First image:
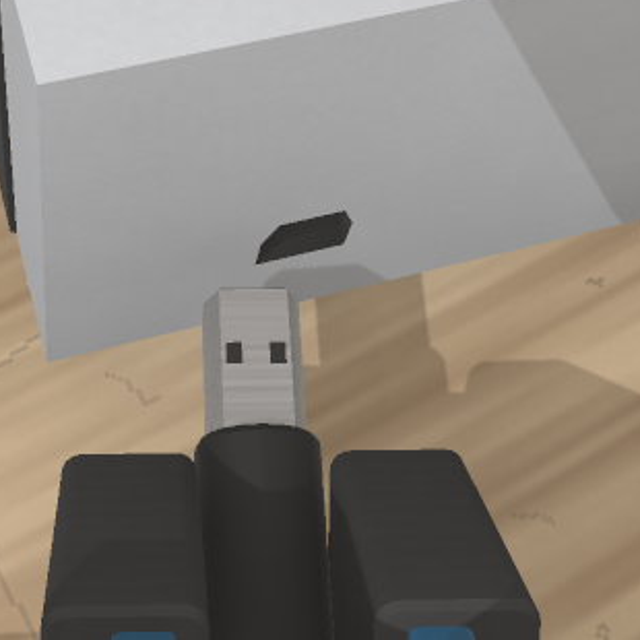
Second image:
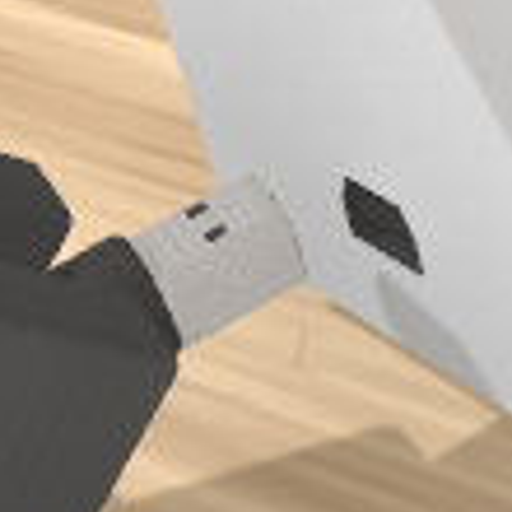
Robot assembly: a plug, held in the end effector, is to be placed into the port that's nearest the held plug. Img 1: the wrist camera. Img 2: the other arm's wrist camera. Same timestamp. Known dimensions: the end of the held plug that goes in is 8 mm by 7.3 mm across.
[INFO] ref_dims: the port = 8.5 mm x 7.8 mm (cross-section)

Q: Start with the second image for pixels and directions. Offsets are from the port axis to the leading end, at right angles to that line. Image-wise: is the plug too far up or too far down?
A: Too far up
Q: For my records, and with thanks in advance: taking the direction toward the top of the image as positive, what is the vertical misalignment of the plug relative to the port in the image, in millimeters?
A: +5.7 mm
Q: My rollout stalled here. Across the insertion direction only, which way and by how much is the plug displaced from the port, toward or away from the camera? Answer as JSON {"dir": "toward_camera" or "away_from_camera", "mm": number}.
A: {"dir": "away_from_camera", "mm": 3.7}
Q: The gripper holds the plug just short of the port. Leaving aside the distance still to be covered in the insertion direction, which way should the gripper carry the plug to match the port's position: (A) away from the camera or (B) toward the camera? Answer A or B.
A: B
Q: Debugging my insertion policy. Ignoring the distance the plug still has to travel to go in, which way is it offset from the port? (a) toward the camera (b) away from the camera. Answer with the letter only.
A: b
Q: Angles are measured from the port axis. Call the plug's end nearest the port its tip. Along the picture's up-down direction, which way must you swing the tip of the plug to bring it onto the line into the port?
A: Upward
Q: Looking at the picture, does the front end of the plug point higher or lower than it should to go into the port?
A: lower
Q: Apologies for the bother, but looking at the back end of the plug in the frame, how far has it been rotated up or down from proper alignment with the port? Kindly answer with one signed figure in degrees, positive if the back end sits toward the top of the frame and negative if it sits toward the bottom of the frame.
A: +12°
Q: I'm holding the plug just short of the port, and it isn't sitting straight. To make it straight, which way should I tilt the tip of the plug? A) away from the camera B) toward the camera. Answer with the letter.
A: A
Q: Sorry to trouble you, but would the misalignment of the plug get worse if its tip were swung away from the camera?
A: No
